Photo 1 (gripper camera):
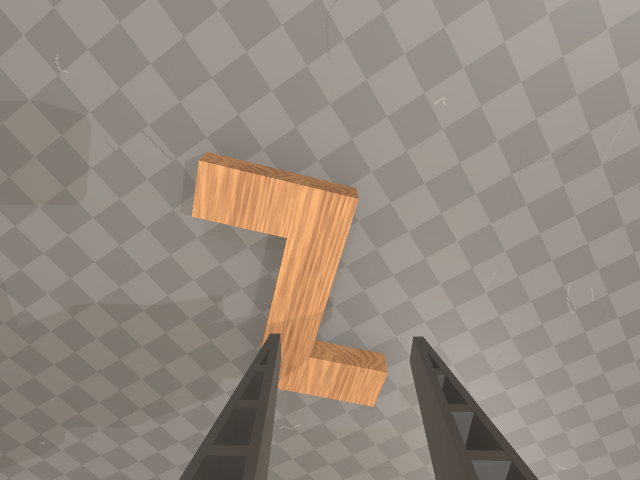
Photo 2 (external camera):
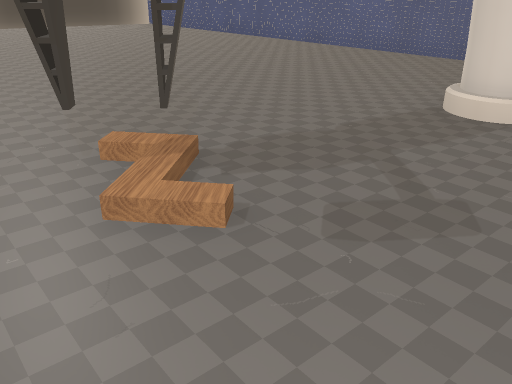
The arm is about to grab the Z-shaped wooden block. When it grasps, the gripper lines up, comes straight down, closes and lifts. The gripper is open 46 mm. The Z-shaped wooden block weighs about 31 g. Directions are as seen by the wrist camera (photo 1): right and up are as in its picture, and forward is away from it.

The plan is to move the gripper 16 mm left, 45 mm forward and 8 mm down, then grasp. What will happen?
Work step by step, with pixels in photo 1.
Open fingertips: (255, 339) and (355, 341)
Their height above the table: 8 mm
Way in: clear.
The fingers overlap it by 5 mm from their tips.
Width at the pads: 29 mm
Once gripped, the pads press on it about 5° from head-on.
Weight: about 31 g
Center of mass: (300, 293), 25 mm horizontally from the middle of where it's gripped
The pads can hold that.
Answer: It's held firmly, and lifts cleanly.

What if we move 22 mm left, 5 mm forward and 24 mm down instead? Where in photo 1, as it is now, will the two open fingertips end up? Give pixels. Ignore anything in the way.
(222, 407) and (349, 410)

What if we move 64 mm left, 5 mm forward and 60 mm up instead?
(107, 178) and (232, 181)
